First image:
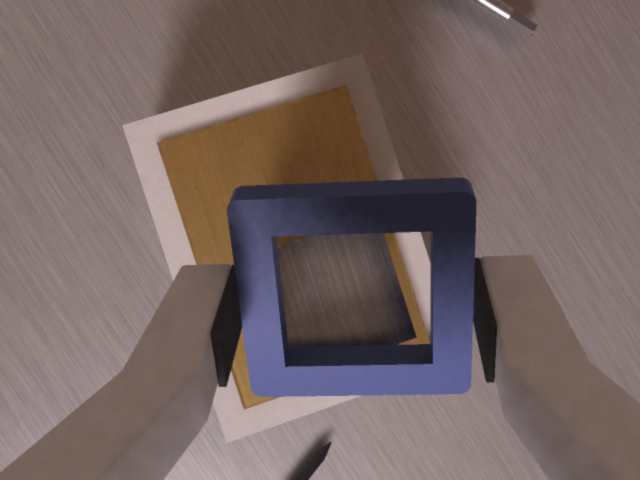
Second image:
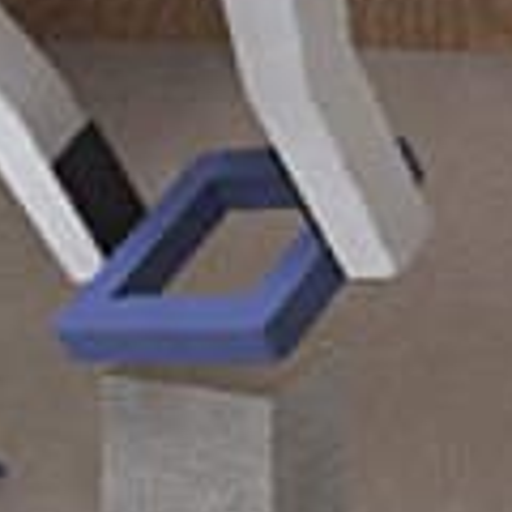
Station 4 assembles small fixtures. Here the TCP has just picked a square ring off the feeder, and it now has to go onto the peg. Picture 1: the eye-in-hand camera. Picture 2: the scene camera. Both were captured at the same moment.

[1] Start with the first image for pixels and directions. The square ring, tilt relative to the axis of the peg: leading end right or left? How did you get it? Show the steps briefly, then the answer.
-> Leading end at (355, 284)
10 mm back along its center line: (354, 316)
If it were straight, that would be at (365, 286)
The difference has a component of 9.3 px left
At about 6.12 px/mm, that's 9.3 / 6.12 = 1.5 mm
Its tail end leans asin(1.5 / 10) = 9° that way, so its leading end points right
=> right
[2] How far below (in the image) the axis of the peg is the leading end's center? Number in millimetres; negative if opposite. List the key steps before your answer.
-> Leading end at (355, 284), peg at (336, 296)
Gap along the axis ≈ 12.5 mm
Pushed straight on, it lands at (345, 281)
Its miss has a component of 14.8 px up in the image
Scale that way ≈ 5.27 px/mm
Offset = 14.8 / 5.27 = 2.8 mm
=> -2.8
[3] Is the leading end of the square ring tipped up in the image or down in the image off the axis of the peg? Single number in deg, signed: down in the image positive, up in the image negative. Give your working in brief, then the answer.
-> Leading end at (355, 284)
10 mm back along its center line: (354, 316)
If it were straight, that would be at (365, 286)
The difference has a component of 29.8 px down in the image
At about 6.2 px/mm, that's 29.8 / 6.2 = 4.8 mm
Its tail end leans asin(4.8 / 10) = 29° that way, so its leading end points up in the image
=> -29
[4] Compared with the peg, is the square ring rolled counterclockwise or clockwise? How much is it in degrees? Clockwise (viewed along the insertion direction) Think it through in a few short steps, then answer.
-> Across its leading end, its midline runs from (244, 287) to (469, 281)
Matched to the peg, that would run from (250, 309) to (466, 258)
So it's rolled about 14° clockwise
=> clockwise, 14 degrees
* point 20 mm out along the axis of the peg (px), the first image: (352, 303)
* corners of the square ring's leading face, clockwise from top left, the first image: (231, 185), (472, 176), (466, 373), (256, 376)
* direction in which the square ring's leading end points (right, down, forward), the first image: [0.06, -0.46, 0.88]
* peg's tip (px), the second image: (225, 360)
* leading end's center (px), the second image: (249, 268)
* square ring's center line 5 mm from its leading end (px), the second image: (232, 239)
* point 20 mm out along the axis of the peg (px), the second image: (224, 216)
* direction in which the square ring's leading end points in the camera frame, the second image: [0.44, 0.81, 0.38]
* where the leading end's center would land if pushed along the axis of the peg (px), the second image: (249, 358)
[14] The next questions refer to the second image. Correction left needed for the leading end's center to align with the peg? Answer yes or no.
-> yes
